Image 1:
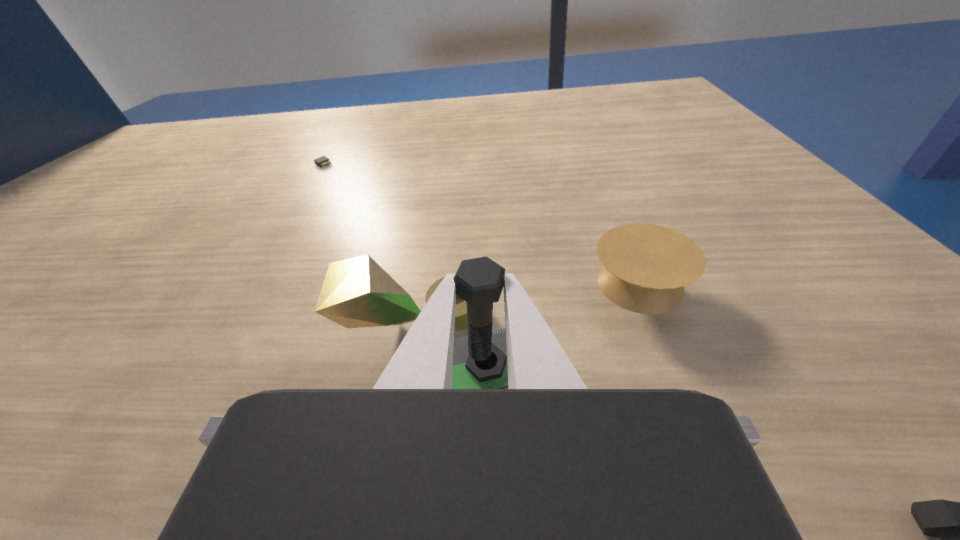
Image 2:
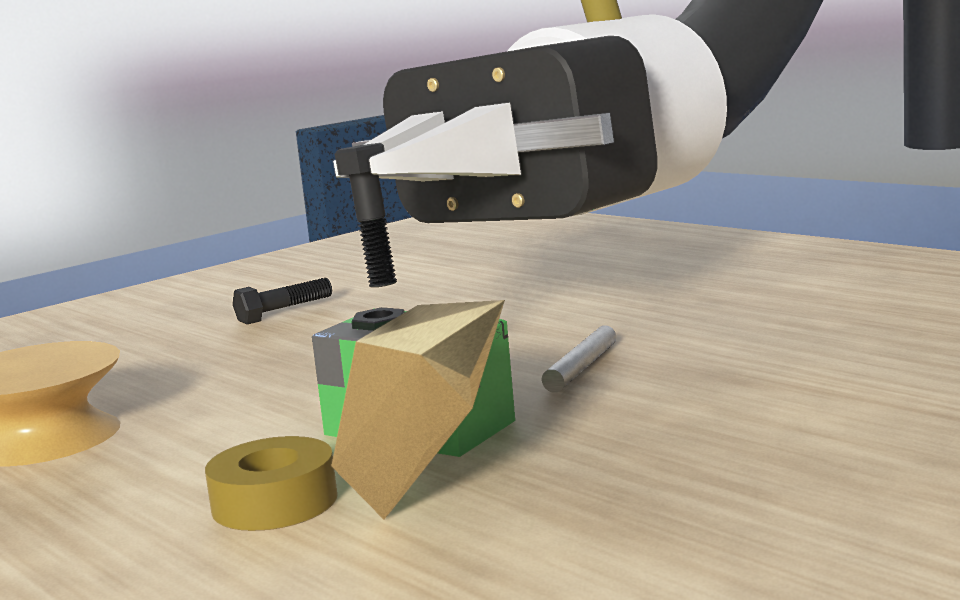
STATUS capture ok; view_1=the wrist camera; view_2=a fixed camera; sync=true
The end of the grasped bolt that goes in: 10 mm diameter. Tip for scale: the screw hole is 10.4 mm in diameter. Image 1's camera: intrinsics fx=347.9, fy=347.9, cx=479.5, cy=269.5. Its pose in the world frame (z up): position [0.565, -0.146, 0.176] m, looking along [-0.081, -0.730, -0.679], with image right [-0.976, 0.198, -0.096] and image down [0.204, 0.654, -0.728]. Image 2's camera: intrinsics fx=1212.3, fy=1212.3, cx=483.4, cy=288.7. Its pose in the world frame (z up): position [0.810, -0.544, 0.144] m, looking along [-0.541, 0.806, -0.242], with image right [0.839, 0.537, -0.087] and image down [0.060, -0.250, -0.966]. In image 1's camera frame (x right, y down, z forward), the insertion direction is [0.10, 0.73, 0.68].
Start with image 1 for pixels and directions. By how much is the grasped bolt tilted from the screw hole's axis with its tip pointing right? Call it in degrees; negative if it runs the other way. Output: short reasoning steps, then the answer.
Tip at (479, 351)
30 mm back along its center line: (479, 304)
If it were straight, that would be at (472, 305)
The difference has a component of 7.8 px right
At about 2.71 px/mm, that's 7.8 / 2.71 = 2.9 mm
Its back end leans asin(2.9 / 30) = 6° that way, so its tip points left
So: -6
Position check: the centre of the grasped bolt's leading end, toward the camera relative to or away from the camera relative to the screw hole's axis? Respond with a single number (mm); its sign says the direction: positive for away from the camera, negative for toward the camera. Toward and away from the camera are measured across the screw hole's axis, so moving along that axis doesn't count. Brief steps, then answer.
Image 1: tip at (479, 351), screw hole at (486, 359)
Image 2: tip at (383, 284), screw hole at (378, 314)
Let g be the gap along the axis, d the offset away from image 1's camera, and s the offset to the right in image 1
s ≈ -2.1 mm
In image 1 it looks 3.9 mm out along the axis: 0.54 g + 0.84 d + 0.01 s = 3.9
In image 2 it looks 9.9 mm out along the axis: 0.97 g - 0.18 d + 0.17 s = 9.9
Solving: g = 10.2 mm, d = -1.9 mm
So: -1.9
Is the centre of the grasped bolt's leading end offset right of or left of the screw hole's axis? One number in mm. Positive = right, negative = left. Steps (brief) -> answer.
Tip at (479, 351), screw hole at (486, 359)
Gap along the axis ≈ 10.2 mm
Pushed straight in, it lands at (482, 364)
Its miss has a component of 4.7 px left
Scale that way ≈ 2.22 px/mm
Offset = 4.7 / 2.22 = 2.1 mm
So: -2.1
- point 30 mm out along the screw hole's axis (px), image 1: (479, 317)
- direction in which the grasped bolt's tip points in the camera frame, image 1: [0.00, 0.73, 0.68]
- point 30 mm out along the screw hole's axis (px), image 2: (368, 228)
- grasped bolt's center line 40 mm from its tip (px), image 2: (362, 167)
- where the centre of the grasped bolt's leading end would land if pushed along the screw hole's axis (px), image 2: (386, 313)
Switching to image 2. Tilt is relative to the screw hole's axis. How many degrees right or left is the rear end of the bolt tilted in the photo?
4° left.
